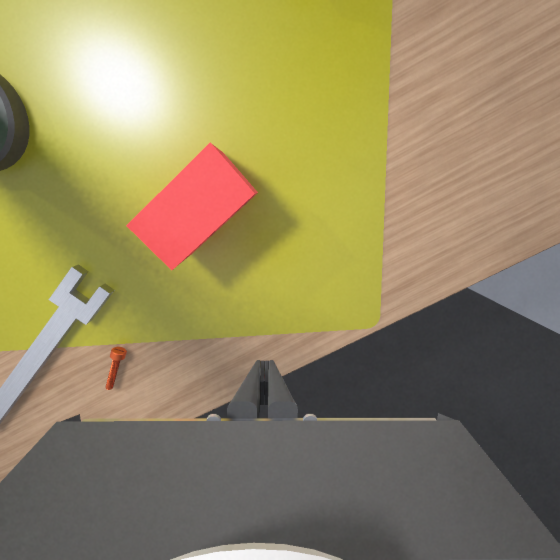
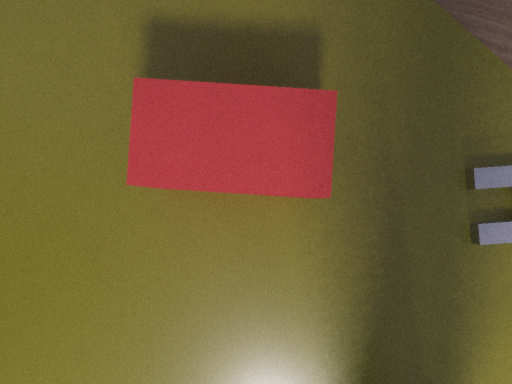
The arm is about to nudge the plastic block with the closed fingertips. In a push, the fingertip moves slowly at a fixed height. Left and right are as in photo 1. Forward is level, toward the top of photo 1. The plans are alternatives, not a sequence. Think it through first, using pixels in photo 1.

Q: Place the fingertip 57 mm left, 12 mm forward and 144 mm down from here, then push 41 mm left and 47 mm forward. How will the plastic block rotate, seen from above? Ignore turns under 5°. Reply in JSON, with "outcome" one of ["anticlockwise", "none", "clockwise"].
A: Center of mass: [199, 207]
Path: [207, 277] to [159, 227]
Looking along the push, its line passes 42 mm left of the center of mass.
Pushing on the left turns it clockwise.
Answer: {"outcome": "clockwise"}

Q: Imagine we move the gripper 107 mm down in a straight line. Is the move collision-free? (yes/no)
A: Path of the gripper's tip: [264, 371] to [267, 301]
Height above the table: 166 mm to 59 mm
Nothing is in the way.
Answer: yes

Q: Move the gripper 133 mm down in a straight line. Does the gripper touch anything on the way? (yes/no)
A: Path of the gripper's tip: [264, 371] to [267, 292]
Height above the table: 166 mm to 33 mm
Nothing is in the way.
Answer: no
